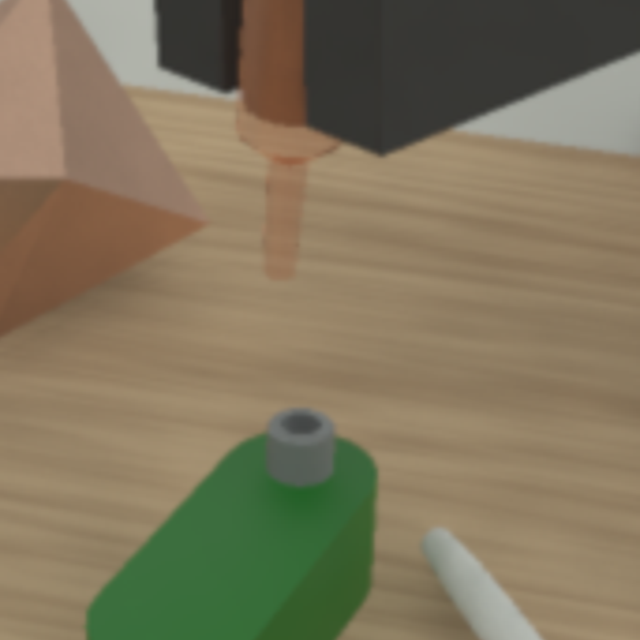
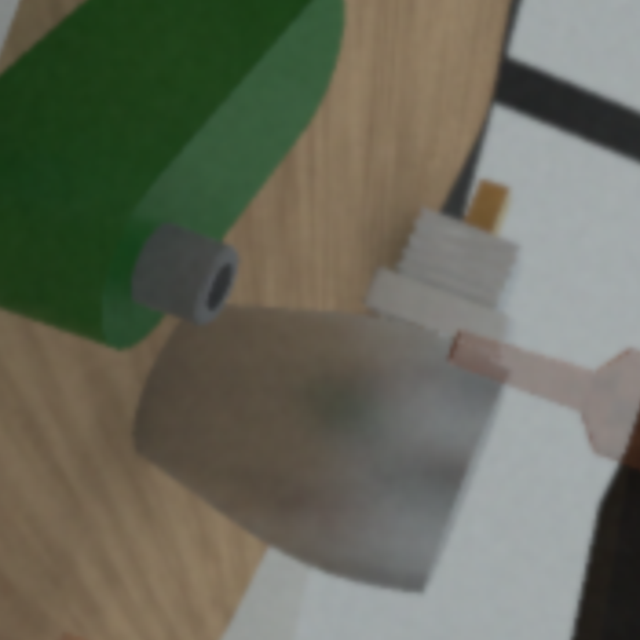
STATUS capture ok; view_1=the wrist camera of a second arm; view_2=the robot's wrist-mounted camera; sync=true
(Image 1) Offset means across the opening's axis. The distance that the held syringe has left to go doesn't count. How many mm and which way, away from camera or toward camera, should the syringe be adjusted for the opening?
3.8 mm away from the camera.

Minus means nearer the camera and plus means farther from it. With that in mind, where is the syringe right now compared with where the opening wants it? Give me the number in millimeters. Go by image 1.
-3.8 mm

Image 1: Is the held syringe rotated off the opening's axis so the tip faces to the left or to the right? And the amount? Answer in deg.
3 degrees left

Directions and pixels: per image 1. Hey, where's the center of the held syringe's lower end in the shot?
(279, 273)

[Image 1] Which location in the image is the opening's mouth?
(301, 424)

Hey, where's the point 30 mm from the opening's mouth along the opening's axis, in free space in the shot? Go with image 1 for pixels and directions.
(306, 224)

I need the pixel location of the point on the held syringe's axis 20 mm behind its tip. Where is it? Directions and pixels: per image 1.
(290, 128)

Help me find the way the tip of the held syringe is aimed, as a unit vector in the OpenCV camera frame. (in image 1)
[-0.09, 0.80, 0.60]

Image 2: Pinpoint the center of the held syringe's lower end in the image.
(454, 346)

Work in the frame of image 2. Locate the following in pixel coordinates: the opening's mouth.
(219, 287)

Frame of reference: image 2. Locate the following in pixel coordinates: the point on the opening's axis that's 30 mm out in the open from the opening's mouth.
(484, 384)

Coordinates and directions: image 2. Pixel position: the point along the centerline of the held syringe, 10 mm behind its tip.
(536, 374)

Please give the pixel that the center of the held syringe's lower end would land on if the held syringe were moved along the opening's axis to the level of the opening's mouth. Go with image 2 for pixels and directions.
(241, 266)

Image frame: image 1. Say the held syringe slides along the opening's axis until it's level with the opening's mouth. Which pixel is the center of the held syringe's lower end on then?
(275, 438)
